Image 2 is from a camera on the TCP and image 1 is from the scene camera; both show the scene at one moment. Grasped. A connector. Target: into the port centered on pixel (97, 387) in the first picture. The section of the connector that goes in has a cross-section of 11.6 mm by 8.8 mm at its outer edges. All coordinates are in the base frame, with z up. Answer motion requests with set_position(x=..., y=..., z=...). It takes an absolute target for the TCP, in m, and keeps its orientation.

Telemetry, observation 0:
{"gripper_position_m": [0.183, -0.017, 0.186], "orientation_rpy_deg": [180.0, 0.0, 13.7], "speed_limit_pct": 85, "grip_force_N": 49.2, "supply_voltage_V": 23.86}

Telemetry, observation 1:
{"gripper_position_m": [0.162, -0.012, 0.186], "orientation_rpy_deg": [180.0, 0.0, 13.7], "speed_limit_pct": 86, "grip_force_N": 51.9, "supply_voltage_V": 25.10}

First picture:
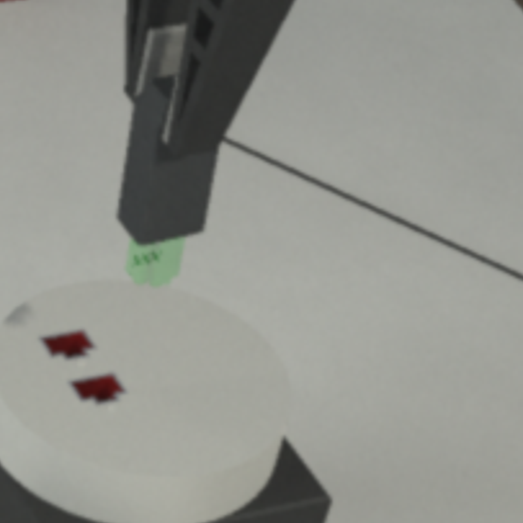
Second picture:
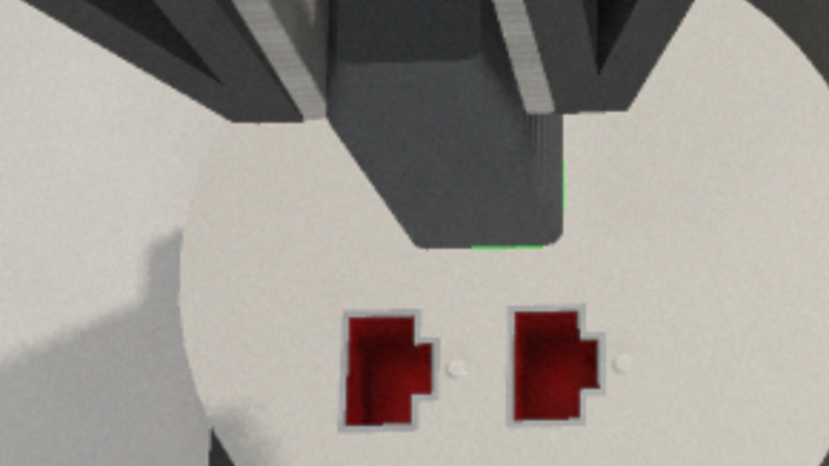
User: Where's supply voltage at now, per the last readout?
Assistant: 25.10 V
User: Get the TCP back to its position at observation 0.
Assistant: set_position(x=0.183, y=-0.017, z=0.186)
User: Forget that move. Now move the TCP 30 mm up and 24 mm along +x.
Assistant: set_position(x=0.186, y=-0.012, z=0.216)
